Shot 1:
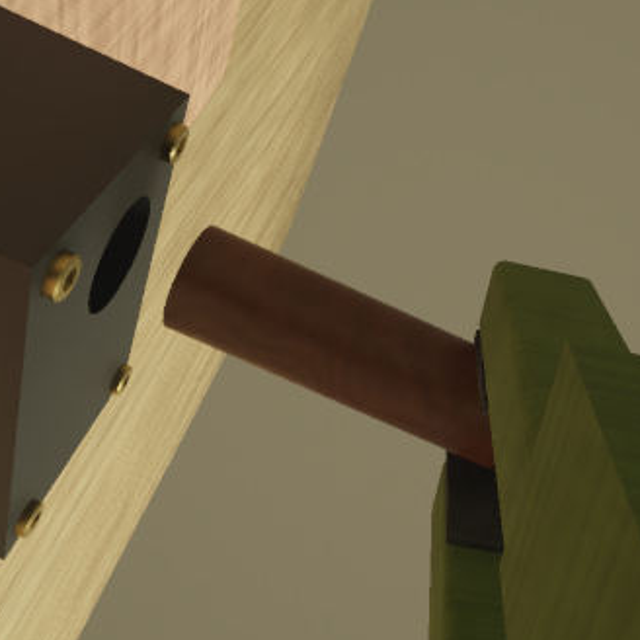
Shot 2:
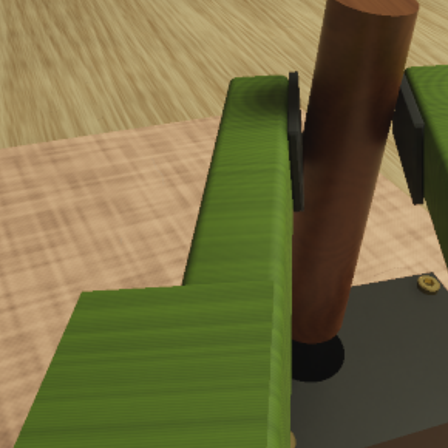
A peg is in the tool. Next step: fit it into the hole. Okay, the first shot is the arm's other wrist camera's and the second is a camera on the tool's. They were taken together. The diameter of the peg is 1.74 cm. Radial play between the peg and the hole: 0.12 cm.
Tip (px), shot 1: (190, 276)
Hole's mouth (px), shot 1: (120, 255)
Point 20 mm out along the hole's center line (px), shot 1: (244, 307)
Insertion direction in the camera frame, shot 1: [-0.90, -0.40, -0.17]
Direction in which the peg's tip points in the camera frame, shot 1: [-0.90, -0.41, -0.10]
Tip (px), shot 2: (307, 313)
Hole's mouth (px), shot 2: (305, 348)
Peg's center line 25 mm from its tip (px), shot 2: (324, 232)
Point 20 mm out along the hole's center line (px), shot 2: (318, 283)
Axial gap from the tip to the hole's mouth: 11 mm
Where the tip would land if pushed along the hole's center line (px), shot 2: (300, 346)
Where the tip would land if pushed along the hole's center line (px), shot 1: (123, 247)

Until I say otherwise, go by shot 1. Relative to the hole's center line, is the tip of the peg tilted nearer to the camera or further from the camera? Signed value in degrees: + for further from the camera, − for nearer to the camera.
3.8

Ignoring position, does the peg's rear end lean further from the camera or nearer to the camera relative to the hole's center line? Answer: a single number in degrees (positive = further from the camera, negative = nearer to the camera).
-3.8
